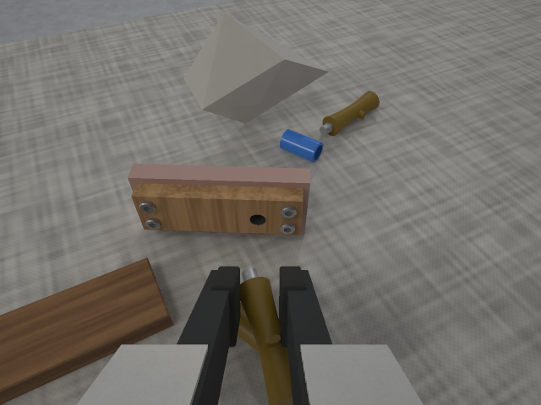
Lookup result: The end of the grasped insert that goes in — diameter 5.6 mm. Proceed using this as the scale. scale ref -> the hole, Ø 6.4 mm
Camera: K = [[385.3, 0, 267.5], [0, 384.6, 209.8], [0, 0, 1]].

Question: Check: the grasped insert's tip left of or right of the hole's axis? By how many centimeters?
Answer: 0.18 cm left
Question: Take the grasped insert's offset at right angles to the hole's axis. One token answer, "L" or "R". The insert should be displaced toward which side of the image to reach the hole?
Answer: R
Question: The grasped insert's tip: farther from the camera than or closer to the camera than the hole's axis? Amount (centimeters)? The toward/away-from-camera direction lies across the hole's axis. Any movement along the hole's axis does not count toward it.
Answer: 0.42 cm closer
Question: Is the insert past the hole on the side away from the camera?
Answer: No
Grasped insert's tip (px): [248, 271]
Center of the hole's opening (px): [257, 219]
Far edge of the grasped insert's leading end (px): [248, 275]
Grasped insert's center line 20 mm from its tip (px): [264, 321]
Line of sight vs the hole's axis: 50 degrees
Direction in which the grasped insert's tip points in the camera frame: [-0.29, -0.73, 0.63]
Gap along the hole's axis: 2.82 cm
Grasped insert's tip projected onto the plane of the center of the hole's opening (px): [254, 213]
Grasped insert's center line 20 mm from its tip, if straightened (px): [244, 323]
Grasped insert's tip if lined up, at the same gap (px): [253, 278]
